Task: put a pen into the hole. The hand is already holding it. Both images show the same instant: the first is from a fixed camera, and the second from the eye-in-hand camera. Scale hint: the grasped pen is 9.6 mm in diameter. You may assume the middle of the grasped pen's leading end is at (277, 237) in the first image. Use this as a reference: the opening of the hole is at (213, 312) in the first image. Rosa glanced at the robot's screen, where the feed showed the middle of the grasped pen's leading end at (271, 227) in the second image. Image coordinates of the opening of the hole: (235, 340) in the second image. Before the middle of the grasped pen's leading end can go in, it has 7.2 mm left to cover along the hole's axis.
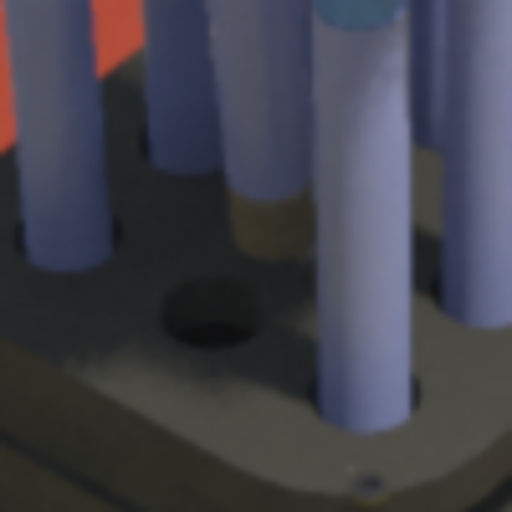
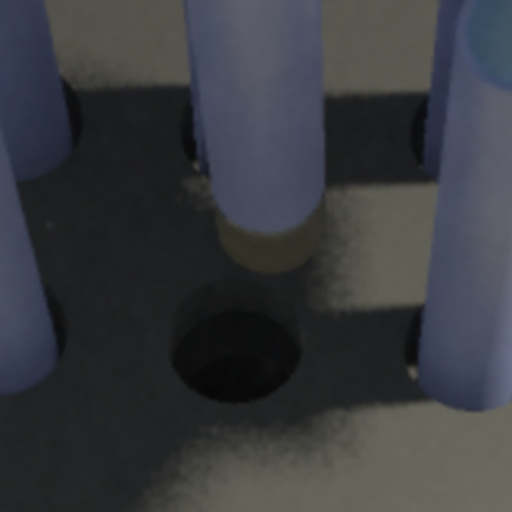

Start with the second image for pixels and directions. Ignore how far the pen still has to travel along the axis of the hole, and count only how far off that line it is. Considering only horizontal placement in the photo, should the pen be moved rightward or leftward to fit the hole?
It should be moved leftward.
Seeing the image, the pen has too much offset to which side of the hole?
The right
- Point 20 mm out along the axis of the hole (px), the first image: (206, 167)
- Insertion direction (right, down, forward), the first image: [0.01, 0.62, 0.78]
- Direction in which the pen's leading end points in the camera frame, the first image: [0.06, 0.59, 0.80]
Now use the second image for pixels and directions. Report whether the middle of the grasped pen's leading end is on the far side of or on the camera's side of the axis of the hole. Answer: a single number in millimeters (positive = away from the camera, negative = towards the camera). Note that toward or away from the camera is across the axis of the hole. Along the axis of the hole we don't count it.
7.3
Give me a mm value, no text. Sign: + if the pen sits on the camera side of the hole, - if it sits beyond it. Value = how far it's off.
-7.3
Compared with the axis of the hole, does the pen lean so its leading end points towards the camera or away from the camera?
Away
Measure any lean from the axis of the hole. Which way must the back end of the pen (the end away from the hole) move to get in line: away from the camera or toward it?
Away from the camera
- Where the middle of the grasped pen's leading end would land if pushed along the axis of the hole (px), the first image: (278, 287)
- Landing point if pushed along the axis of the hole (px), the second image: (272, 264)
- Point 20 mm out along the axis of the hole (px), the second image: (227, 235)
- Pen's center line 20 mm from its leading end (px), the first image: (262, 93)
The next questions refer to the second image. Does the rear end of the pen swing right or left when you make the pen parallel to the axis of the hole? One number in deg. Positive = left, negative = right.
-1
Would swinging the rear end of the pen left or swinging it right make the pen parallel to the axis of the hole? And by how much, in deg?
1° right
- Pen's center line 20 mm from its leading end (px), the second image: (263, 121)
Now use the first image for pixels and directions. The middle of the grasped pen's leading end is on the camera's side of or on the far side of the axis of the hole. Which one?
Far side
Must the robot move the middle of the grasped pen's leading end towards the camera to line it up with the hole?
Yes
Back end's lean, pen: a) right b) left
b
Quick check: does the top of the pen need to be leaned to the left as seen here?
No.
